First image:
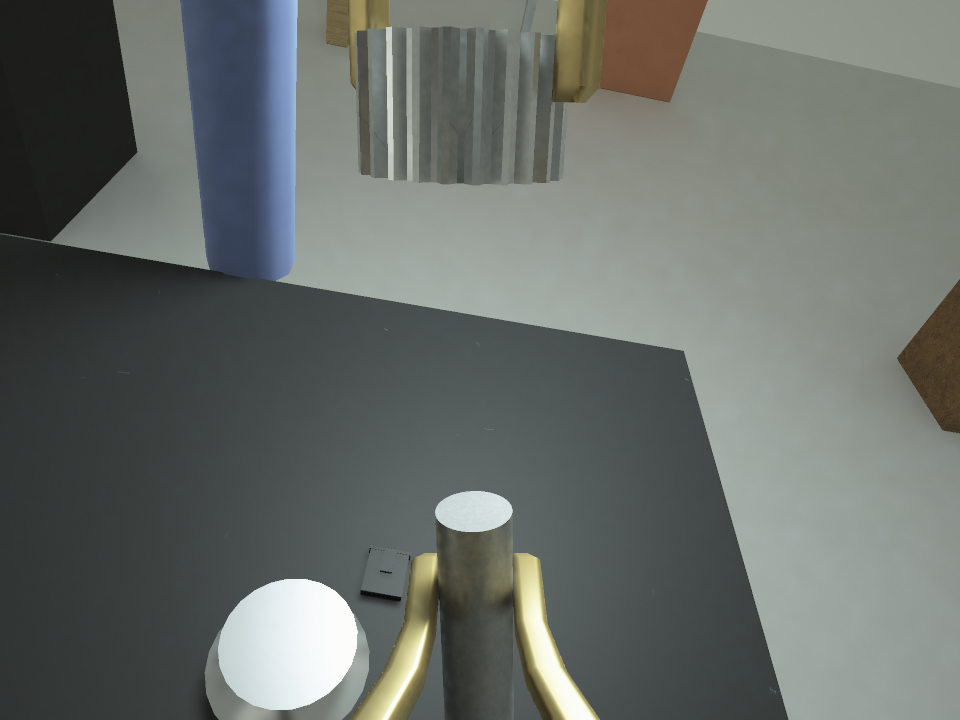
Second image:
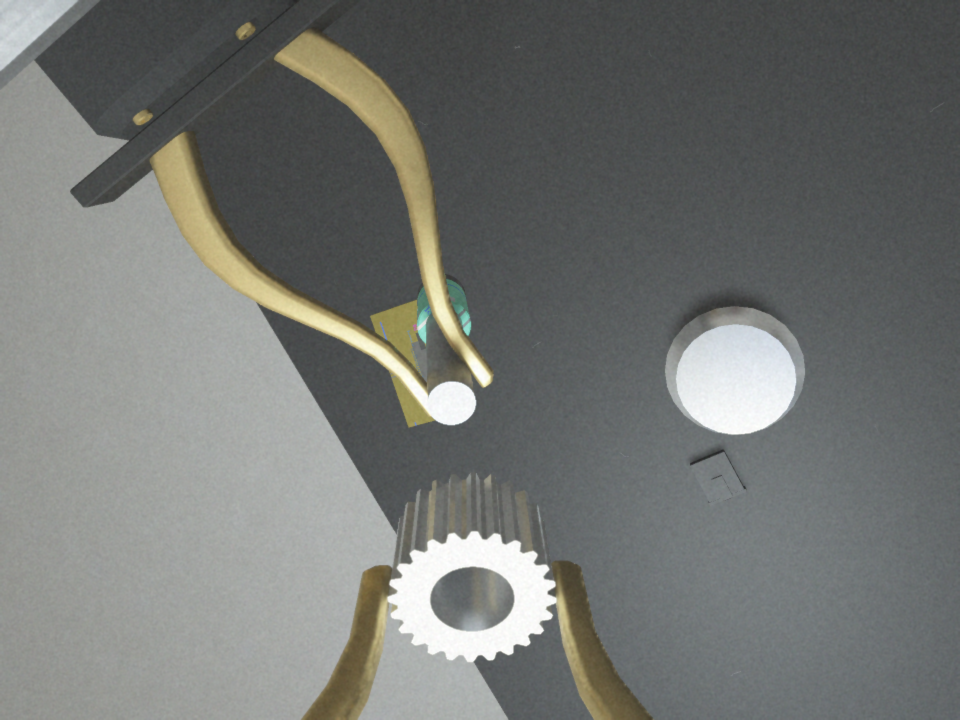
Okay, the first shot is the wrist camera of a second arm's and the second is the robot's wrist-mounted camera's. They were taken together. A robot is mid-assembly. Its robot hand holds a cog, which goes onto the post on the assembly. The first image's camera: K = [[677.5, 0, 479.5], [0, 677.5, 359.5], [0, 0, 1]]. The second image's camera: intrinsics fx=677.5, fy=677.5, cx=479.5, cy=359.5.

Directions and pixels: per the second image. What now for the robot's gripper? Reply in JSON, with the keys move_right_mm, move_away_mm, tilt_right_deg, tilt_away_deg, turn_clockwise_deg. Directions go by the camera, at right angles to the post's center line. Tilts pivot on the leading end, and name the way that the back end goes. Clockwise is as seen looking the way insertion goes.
{"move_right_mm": -1.5, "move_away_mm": -1.3, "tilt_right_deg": 4, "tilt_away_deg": 0, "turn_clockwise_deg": 0}
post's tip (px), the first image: (473, 510)
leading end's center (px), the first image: (461, 173)
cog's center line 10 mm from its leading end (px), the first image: (462, 105)
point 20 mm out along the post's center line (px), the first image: (471, 407)
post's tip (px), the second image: (451, 403)
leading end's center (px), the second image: (471, 534)
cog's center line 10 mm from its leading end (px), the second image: (471, 566)
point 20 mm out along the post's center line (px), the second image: (454, 438)
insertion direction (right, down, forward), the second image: [-0.08, -0.40, 0.91]
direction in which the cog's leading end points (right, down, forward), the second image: [-0.02, -0.41, 0.91]
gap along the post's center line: 58.5 mm
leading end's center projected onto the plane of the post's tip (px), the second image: (457, 406)
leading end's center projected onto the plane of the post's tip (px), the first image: (470, 505)

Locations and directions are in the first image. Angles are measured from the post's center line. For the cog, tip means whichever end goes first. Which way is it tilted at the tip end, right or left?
left

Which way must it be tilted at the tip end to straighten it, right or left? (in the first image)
right
